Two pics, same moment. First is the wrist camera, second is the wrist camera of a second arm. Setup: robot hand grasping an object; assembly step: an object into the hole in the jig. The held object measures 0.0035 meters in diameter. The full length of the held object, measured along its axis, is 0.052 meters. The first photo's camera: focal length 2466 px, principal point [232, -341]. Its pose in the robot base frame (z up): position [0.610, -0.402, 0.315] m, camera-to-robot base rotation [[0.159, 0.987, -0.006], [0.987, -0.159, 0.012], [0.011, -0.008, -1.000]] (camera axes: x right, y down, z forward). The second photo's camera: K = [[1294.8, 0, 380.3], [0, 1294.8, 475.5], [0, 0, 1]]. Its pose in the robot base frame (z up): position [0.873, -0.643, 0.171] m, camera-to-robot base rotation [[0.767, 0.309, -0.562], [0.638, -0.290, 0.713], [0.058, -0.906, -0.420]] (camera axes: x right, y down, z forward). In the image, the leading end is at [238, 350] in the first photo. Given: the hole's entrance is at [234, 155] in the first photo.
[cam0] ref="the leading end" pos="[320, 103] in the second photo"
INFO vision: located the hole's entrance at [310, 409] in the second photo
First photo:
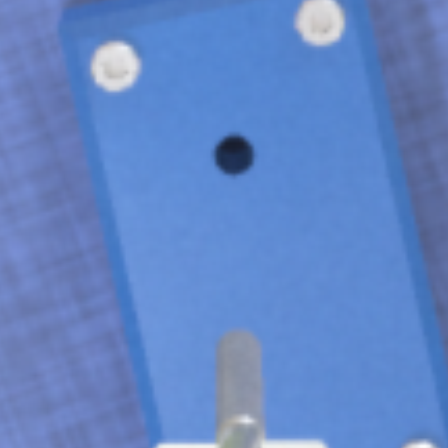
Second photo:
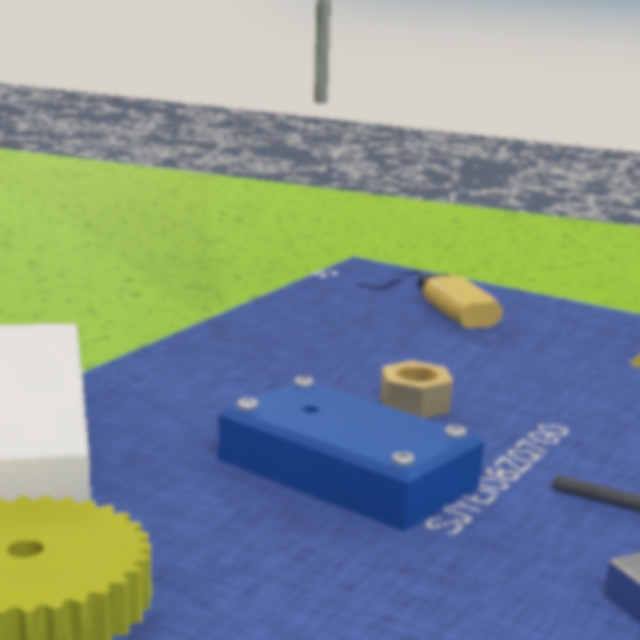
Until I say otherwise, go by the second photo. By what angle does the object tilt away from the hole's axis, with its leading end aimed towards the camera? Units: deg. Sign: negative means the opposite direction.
0
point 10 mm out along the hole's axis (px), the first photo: [235, 173]
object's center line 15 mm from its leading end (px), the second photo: [322, 37]
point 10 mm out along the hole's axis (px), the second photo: [311, 373]
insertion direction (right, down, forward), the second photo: [-0.06, 0.91, 0.42]
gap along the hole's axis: 0.0784 m
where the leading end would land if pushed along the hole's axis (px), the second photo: [309, 409]
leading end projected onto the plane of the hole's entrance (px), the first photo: [229, 156]
